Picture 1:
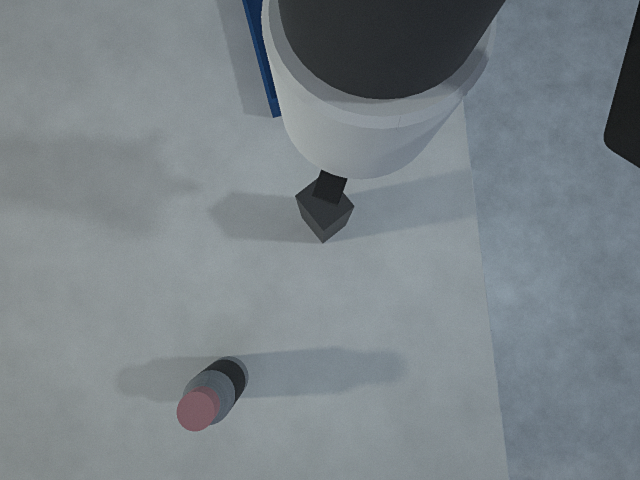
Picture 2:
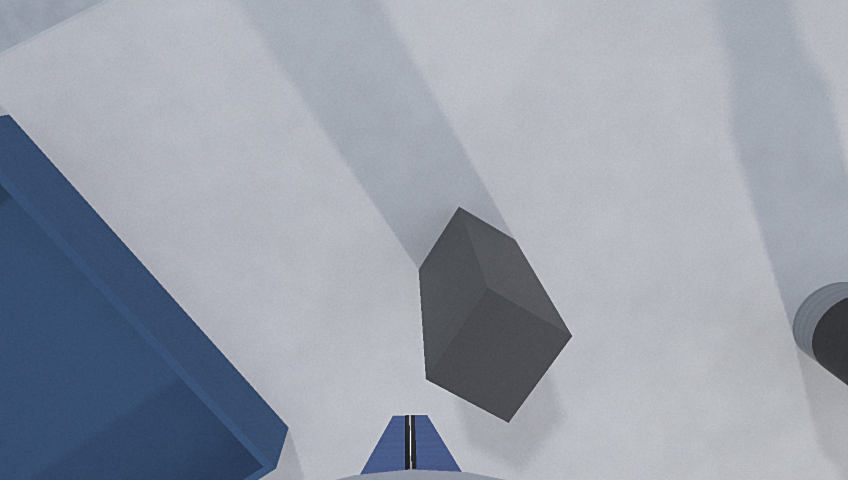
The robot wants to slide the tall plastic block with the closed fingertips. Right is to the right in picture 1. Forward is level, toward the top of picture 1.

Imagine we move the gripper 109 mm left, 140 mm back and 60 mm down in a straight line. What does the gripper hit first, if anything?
Nothing
